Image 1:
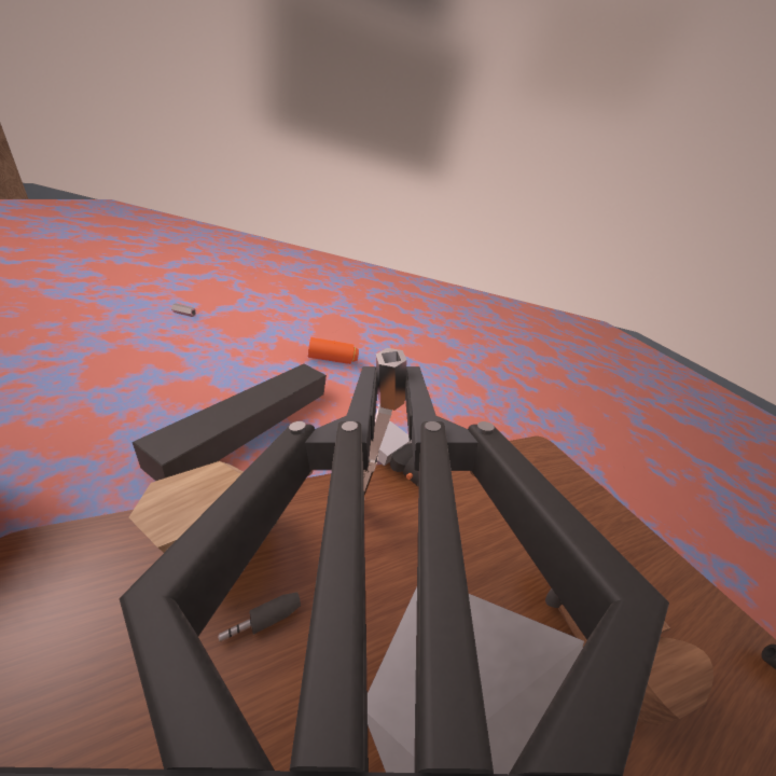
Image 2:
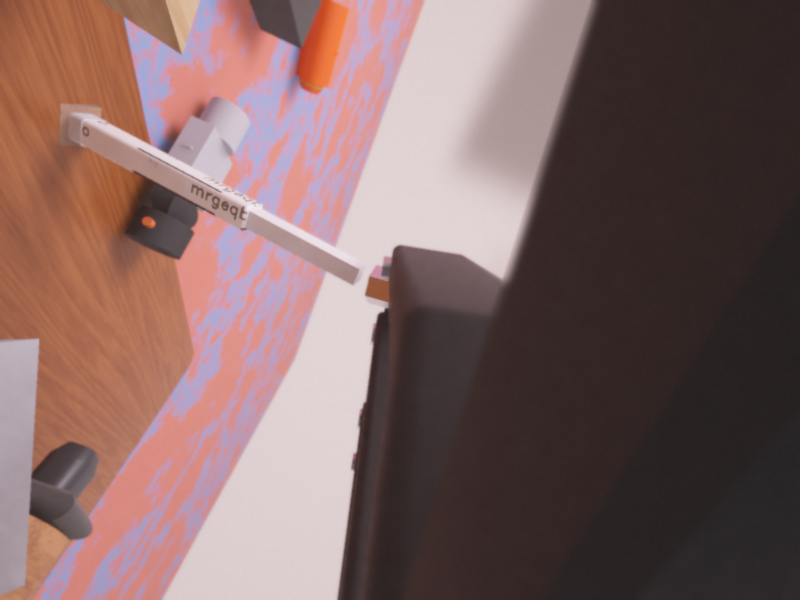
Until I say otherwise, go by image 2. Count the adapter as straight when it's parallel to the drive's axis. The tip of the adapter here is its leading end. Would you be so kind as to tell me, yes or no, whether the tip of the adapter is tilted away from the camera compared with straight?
Yes

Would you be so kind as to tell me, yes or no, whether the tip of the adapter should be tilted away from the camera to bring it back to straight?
No

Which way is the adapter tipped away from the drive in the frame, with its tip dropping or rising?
dropping

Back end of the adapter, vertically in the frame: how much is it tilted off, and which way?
12°, up

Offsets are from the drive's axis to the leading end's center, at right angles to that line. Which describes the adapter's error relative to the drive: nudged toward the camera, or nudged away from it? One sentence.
It's nudged away from the camera.

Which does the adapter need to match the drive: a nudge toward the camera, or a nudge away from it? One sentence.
It needs a nudge toward the camera.

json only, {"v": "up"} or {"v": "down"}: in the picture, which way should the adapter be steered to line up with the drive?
{"v": "up"}

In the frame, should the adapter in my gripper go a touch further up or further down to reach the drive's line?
up
